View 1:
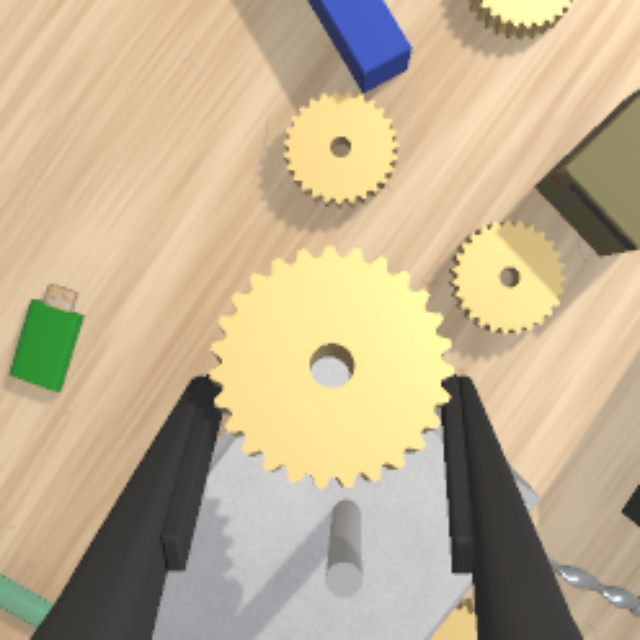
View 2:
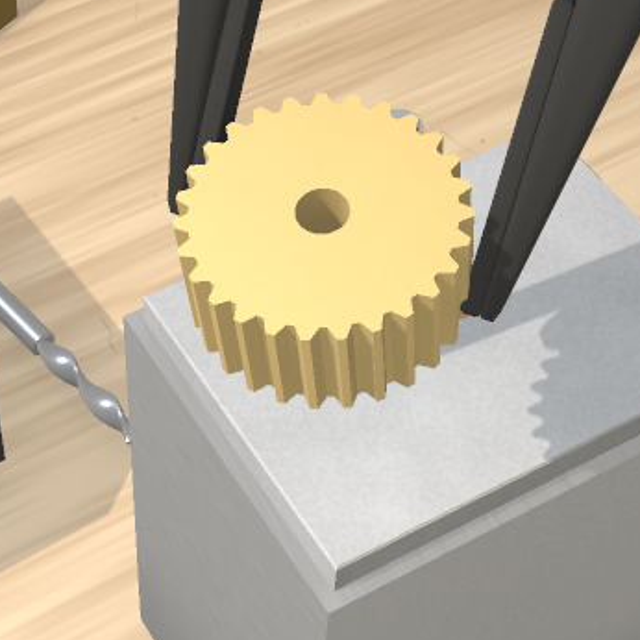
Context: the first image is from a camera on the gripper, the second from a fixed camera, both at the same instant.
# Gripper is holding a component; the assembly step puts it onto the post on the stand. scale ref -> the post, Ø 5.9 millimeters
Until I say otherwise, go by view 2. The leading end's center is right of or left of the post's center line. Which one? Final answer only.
Left
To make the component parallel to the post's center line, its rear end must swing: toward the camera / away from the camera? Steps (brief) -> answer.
If it were straight, the component would be seen about 41° from end-on
It's seen about 32° from end-on
Its rear end leans 41 - 32 = 9° toward the camera, so its leading end points away from the camera
So: Away
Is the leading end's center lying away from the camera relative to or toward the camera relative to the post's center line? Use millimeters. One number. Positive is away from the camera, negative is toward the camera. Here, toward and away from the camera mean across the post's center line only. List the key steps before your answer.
View 2: leading end at (329, 284), post at (400, 124)
View 1: leading end at (329, 377), post at (343, 580)
Let g be the gap along the axis, d the offset away from view 2's camera, and s the offset to the right in view 2
s ≈ -6.8 mm
In view 2 it looks -19.7 mm out along the axis: 0.72 g + 0.69 d + 0.01 s = -19.7
In view 1 it looks -30.3 mm out along the axis: 0.27 g + 0.92 d + 0.3 s = -30.3
Solving: g = 3.0 mm, d = -31.6 mm
So: -31.6
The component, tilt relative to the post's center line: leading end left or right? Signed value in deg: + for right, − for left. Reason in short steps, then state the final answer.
Leading end at (329, 284)
10 mm back along its center line: (325, 237)
If it were straight, that would be at (334, 227)
The difference has a component of 8.2 px left
At about 8.79 px/mm, that's 8.2 / 8.79 = 0.9 mm
Its rear end leans asin(0.9 / 10) = 5° that way, so its leading end points right
So: +5
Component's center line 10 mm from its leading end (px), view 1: (331, 370)
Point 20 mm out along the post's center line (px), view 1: (342, 618)
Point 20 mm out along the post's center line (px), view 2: (414, 7)
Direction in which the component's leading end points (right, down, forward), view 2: [0.11, 0.54, 0.83]
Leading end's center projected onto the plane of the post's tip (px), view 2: (328, 301)
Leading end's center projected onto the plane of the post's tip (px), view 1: (329, 375)
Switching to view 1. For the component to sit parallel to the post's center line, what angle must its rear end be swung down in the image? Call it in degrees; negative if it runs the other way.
+10
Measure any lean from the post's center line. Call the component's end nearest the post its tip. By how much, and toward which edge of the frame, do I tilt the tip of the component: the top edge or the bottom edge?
10° toward the top edge
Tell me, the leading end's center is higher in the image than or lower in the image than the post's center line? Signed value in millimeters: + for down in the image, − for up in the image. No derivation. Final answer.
-32.4
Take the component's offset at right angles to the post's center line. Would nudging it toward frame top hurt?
Yes
